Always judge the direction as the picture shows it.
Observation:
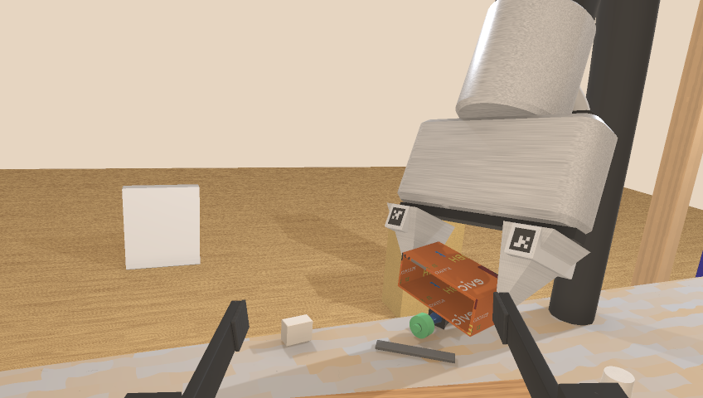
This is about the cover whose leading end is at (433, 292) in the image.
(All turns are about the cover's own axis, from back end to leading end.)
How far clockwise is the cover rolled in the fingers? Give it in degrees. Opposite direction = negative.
15
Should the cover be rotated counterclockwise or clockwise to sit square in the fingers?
Counterclockwise
